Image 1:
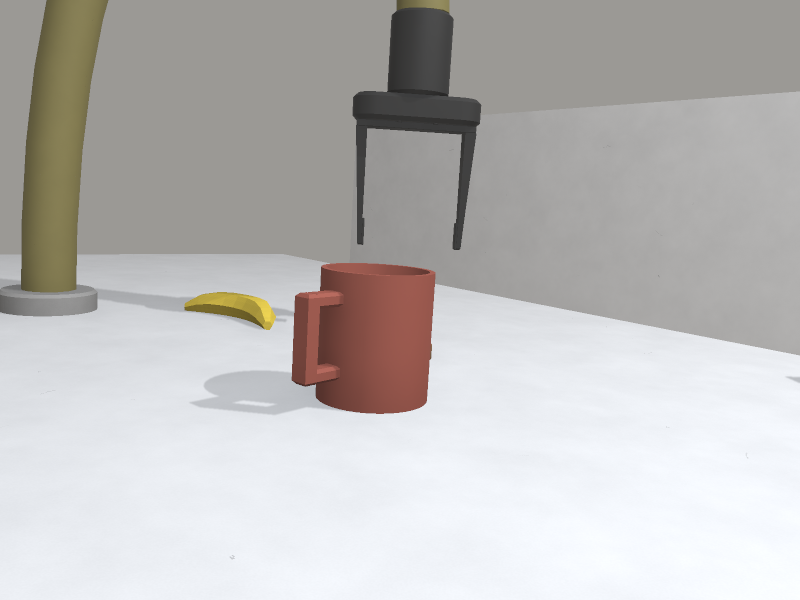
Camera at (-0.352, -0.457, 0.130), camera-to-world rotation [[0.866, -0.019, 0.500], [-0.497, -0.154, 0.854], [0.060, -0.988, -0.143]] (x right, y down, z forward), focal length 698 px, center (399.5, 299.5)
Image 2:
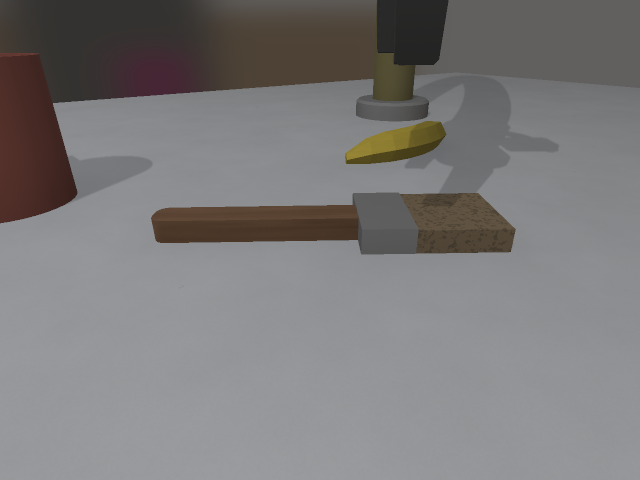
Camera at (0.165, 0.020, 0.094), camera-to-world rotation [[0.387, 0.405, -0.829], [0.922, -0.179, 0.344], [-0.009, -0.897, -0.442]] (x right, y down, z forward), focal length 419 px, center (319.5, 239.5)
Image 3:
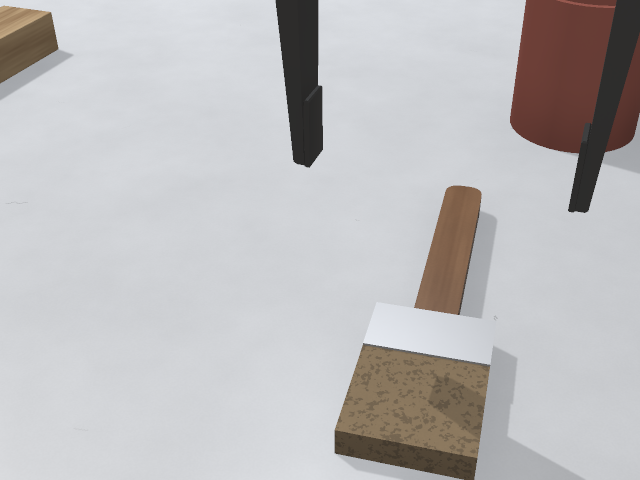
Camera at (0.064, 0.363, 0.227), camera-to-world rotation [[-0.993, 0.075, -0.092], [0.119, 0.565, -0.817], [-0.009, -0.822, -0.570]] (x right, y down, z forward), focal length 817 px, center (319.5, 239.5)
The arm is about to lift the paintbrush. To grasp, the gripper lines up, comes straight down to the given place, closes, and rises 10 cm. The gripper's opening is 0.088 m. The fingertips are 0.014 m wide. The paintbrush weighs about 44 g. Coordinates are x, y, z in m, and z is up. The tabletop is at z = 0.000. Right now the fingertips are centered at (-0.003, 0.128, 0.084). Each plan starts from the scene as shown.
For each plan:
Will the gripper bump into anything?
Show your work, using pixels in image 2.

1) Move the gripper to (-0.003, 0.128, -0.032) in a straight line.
Path of the gripper's tip: (400, 57) to (384, 286)
Height above the table: 0.084 m to -0.032 m
After 0.085 m, a finger hits the table at (392, 202).
Answer: Yes

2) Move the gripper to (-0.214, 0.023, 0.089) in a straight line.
Path of the gripper's tip: (400, 57) to (129, 42)
Height above the table: 0.084 m to 0.089 m
Nothing is in the way.
Answer: No

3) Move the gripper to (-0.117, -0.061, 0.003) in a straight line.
Path of the gripper's tip: (400, 57) to (7, 209)
Height above the table: 0.084 m to 0.003 m
After 0.212 m, a finger hits the mug at (35, 53).
Answer: Yes
